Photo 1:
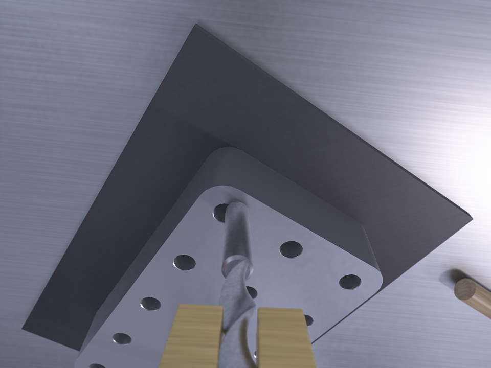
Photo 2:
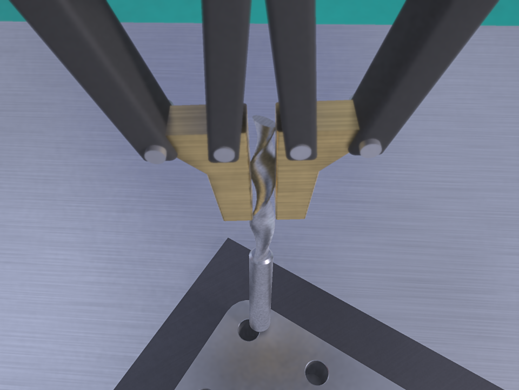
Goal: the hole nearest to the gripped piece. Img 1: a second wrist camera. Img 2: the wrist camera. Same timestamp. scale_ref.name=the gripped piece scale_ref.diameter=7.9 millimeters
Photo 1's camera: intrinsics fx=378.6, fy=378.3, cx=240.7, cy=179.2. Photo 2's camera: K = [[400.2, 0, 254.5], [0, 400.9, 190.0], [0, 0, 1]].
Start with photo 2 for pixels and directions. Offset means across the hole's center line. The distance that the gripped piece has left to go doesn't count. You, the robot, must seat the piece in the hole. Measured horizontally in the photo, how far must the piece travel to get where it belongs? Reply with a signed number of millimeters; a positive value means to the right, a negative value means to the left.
-4 mm
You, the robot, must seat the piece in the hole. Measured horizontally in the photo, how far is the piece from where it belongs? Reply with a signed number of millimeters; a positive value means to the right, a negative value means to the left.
+4 mm
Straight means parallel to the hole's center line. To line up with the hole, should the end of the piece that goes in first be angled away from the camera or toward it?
away
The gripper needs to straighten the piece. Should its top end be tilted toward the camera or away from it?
toward
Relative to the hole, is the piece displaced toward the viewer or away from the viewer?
Away from the viewer
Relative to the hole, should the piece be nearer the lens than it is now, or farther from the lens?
Nearer
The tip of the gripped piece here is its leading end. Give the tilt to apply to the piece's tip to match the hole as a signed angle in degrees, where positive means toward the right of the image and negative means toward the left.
+4°
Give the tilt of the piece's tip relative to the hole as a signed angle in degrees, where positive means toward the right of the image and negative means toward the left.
-4°
